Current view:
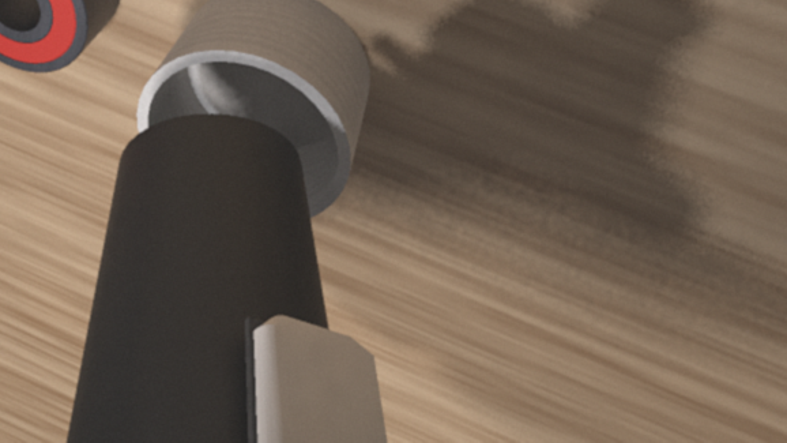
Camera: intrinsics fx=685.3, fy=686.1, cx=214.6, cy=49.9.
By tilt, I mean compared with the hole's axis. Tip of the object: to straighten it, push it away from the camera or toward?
Away
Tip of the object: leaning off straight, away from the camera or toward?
Toward
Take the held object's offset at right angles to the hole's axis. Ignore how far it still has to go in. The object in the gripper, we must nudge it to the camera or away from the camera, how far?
Away from the camera, 2 mm.
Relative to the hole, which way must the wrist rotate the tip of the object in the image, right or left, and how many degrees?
Right, 21 degrees
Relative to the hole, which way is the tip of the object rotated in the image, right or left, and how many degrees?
Left, 21 degrees
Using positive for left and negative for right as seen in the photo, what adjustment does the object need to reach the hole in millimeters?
-3 mm
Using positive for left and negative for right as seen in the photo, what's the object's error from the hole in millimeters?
+3 mm
